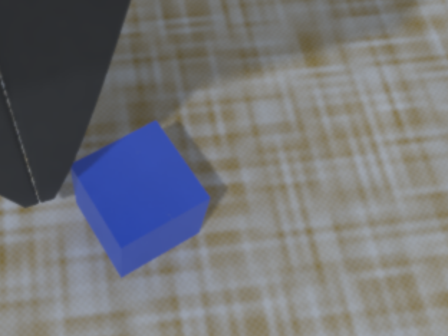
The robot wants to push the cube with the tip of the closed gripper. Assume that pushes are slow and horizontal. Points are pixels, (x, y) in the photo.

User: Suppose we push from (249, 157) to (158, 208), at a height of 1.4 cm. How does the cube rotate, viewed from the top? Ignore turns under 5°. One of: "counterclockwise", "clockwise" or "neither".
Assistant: clockwise
